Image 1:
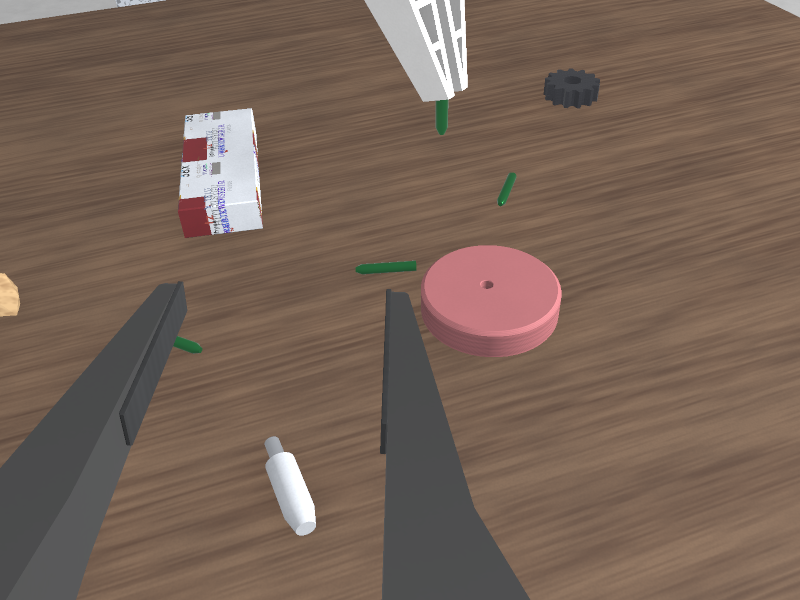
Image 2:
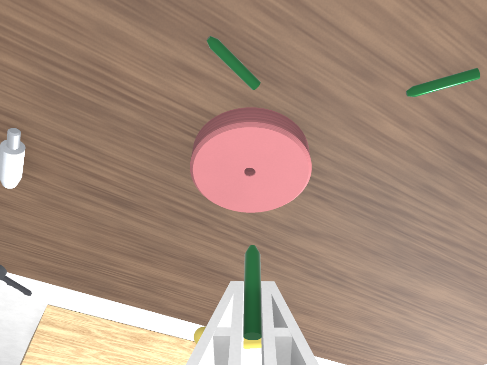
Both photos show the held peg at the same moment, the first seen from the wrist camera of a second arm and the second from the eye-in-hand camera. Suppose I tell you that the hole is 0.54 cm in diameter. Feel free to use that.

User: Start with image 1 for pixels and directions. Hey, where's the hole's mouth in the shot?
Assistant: (486, 284)
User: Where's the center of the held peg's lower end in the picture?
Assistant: (441, 133)
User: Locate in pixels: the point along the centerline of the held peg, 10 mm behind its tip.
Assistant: (441, 110)
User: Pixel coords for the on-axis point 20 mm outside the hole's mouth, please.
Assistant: (489, 247)
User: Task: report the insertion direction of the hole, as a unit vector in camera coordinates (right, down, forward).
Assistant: [0.03, 0.75, 0.66]
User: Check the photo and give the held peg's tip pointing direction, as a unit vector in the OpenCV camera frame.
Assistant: [0.03, 0.75, 0.66]
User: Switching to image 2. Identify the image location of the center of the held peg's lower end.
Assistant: (252, 247)
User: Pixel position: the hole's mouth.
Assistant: (249, 172)
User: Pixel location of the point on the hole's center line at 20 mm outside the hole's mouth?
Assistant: (249, 201)
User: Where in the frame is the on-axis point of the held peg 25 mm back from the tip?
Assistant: (252, 323)
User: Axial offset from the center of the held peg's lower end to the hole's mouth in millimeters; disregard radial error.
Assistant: 63.8 mm
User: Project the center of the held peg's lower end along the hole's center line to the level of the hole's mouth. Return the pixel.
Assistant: (252, 129)
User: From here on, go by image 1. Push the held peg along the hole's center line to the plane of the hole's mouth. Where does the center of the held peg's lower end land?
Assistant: (440, 260)
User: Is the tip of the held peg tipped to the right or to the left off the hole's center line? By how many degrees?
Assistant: 0.0°
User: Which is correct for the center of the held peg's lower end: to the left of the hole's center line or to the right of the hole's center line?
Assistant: left
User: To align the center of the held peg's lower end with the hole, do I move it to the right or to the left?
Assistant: right
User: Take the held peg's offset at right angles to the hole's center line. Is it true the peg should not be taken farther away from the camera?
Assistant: Yes
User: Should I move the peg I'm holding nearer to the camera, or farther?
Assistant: I should move it nearer.
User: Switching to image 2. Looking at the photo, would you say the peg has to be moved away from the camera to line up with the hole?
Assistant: Yes
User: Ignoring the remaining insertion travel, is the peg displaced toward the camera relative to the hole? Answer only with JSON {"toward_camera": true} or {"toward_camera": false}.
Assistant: {"toward_camera": true}
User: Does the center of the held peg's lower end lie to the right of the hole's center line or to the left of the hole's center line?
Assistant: right
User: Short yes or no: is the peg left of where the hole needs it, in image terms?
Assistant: No
